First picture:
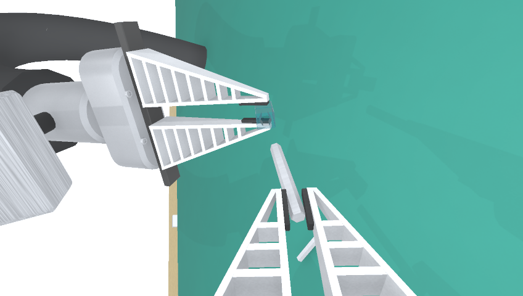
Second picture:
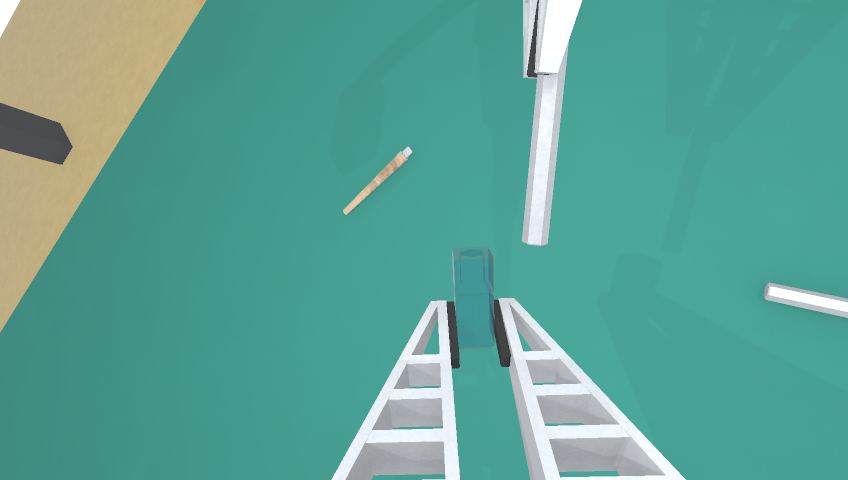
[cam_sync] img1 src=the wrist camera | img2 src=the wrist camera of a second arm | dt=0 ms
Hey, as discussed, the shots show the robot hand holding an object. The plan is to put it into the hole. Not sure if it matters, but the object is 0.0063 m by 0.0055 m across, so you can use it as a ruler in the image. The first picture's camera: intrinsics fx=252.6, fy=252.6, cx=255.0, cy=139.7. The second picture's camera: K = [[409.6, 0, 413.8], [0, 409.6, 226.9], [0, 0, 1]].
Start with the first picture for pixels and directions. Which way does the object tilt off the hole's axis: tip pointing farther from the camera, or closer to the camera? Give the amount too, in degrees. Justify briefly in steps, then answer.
Tip at [275, 147]
50 mm back along its center line: [297, 212]
If it were straight, that would be at [287, 202]
The difference has a component of 11.5 px farther from the camera
At about 2.02 px/mm, that's 11.5 / 2.02 = 5.7 mm
Its rear end leans asin(5.7 / 50) = 7° that way, so its tip points closer to the camera
Final answer: 7° closer
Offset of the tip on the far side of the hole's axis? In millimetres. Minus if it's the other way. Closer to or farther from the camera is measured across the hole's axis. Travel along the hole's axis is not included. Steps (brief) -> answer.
The first picture: tip at [275, 147], hole at [265, 120]
The second picture: tip at [534, 243], hole at [471, 252]
Let g be the gap along the axis, d the offset away from the first picture's camera, and s the offset to the right in the first picture
s ≈ 2.4 mm
In the first picture it looks 15.7 mm out along the axis: 0.34 g + 0.94 d - 0.02 s = 15.7
In the second picture it looks 2.0 mm out along the axis: 0.96 g + 0.05 d + 0.28 s = 2.0
Solving: g = 0.5 mm, d = 16.6 mm
Final answer: 16.6
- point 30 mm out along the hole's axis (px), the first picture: [269, 144]
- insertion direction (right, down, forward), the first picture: [-0.02, -0.41, 0.91]
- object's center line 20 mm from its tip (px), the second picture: [542, 164]
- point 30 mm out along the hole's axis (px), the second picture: [468, 128]
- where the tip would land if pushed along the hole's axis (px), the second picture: [534, 245]
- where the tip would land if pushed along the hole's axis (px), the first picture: [275, 146]
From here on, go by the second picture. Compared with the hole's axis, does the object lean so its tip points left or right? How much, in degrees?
5° left
